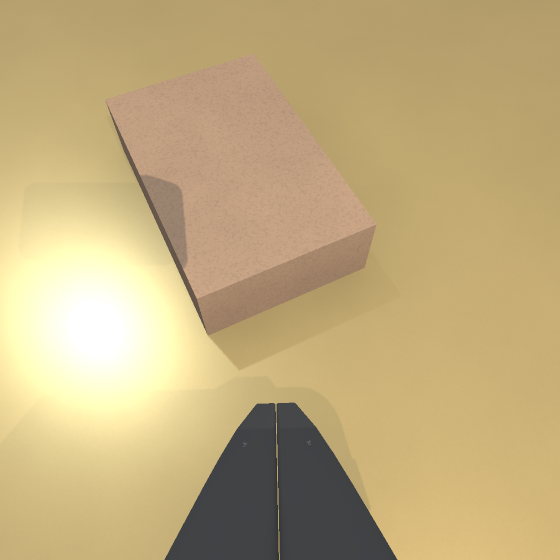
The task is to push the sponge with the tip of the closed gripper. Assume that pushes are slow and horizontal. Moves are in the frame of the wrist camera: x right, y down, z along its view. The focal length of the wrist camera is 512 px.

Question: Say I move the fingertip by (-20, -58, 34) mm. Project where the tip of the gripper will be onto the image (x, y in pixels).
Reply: (216, 213)

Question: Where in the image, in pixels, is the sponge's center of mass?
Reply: (232, 182)

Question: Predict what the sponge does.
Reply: It slides, and turns clockwise by about 10° (seen from above).
